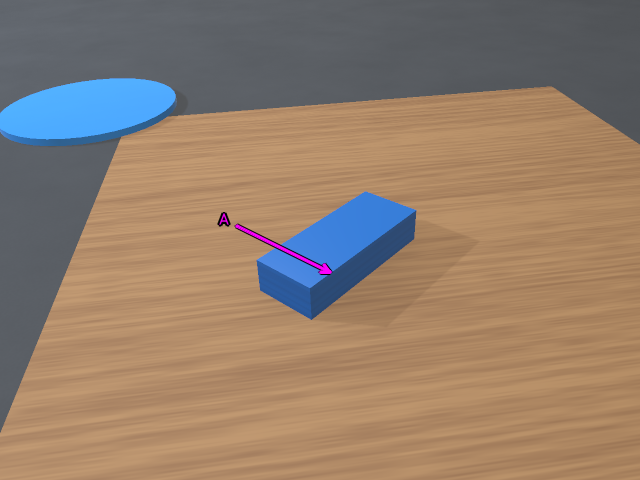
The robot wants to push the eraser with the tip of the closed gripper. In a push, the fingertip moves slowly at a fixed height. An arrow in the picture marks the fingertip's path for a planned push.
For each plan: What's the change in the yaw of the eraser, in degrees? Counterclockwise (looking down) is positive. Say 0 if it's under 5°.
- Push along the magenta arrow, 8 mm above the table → 46
